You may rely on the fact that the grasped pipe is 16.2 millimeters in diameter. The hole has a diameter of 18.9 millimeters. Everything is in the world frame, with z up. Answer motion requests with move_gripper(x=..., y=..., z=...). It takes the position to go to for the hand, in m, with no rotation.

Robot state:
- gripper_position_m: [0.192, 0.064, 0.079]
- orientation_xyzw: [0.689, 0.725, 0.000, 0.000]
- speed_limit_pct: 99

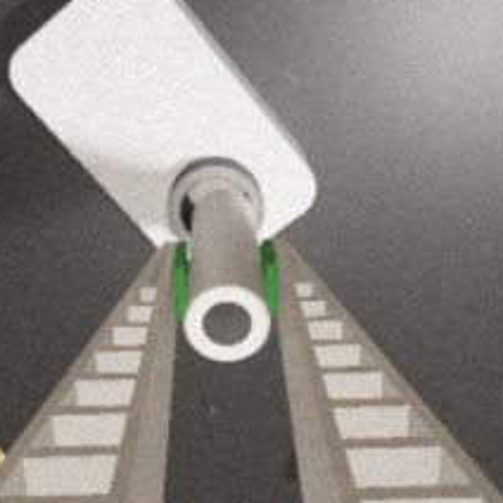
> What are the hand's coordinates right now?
[0.192, 0.064, 0.079]

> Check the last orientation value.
[0.689, 0.725, 0.000, 0.000]
